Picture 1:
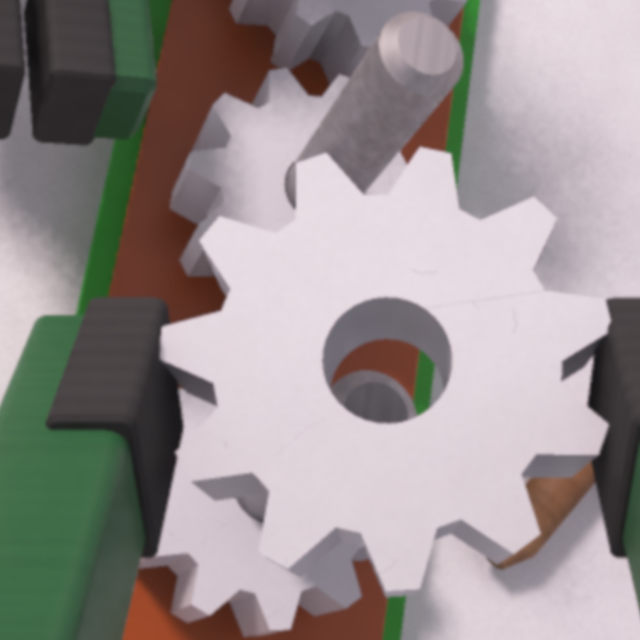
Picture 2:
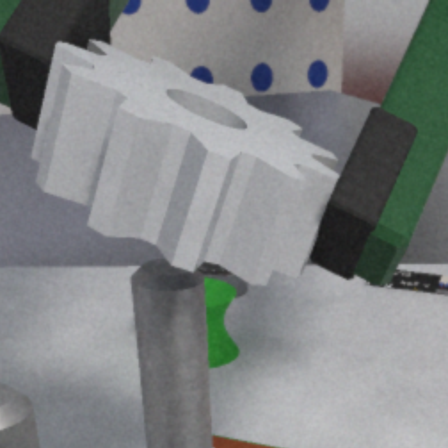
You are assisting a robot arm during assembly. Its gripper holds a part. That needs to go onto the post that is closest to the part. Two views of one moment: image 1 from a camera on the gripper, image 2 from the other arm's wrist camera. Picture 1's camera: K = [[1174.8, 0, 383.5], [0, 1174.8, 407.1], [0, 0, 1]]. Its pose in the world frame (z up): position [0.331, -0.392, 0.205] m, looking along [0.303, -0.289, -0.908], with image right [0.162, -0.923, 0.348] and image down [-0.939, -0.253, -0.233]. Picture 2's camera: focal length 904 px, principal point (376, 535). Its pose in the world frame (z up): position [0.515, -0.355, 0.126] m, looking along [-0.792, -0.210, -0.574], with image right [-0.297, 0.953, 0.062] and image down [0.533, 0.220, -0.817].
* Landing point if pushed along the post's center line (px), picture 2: (178, 268)
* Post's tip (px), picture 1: (376, 415)
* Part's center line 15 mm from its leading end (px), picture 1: (387, 365)

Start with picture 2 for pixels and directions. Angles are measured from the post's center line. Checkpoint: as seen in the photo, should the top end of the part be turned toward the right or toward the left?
left

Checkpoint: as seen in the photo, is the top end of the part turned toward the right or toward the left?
right
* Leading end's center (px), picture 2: (174, 212)
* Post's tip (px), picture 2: (167, 266)
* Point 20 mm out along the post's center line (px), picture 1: (438, 374)
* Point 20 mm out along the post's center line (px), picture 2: (158, 145)

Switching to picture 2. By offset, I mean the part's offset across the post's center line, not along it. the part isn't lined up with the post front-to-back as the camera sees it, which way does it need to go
back, away from the camera

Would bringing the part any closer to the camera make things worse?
Yes
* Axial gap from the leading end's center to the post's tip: 9.5 mm
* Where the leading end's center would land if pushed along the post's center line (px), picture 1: (360, 412)

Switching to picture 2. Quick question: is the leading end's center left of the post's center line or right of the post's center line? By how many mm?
Right, 2.0 mm

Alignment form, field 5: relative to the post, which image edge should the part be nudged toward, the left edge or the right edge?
Left edge
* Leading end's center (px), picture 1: (386, 394)
